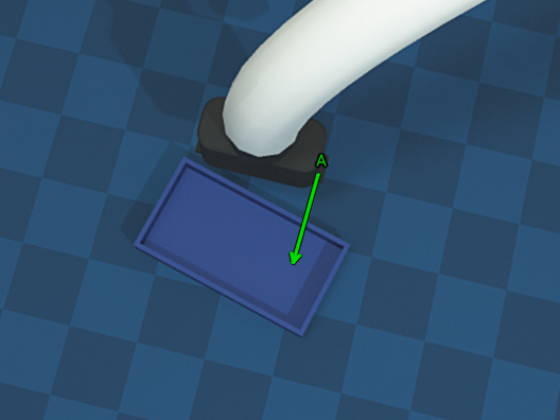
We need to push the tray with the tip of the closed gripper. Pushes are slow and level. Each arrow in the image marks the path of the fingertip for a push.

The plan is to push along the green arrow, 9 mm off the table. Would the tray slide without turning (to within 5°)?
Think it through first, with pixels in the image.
The push goes from (318, 174) to (293, 262).
In the image, it goes mostly down.
The center of mass is at (242, 247).
The push's line passes right of the center of mass.
Pushing down, right of the center of mass, turns it clockwise.
Answer: No
